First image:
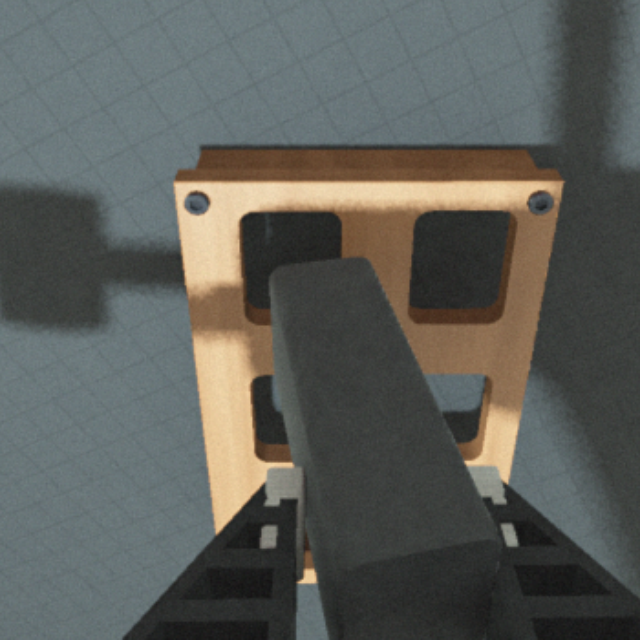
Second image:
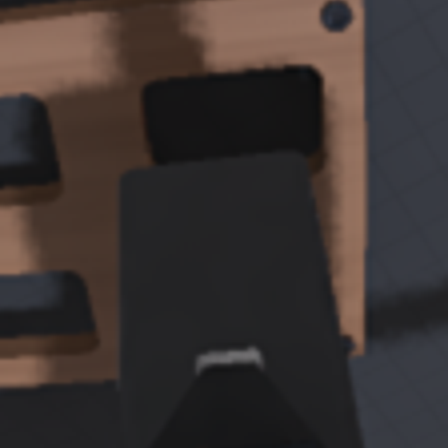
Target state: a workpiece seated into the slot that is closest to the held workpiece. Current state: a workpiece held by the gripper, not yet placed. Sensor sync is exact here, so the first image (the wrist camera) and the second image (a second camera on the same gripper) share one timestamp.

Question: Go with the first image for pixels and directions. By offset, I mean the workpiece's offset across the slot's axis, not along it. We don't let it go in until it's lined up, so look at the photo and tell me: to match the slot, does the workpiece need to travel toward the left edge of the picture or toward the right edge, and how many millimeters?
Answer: Toward the left edge, 8.3 mm
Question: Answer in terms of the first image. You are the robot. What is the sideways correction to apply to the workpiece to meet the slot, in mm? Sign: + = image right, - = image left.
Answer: -8.3 mm
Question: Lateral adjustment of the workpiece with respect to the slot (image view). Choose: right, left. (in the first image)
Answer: Left
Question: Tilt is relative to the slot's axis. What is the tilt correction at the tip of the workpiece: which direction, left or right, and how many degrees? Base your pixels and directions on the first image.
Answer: Right, 11°
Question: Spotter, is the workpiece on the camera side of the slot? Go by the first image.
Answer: No
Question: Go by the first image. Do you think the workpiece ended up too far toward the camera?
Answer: No
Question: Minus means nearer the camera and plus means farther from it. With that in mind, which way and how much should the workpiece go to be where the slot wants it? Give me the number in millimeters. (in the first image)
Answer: -4.9 mm
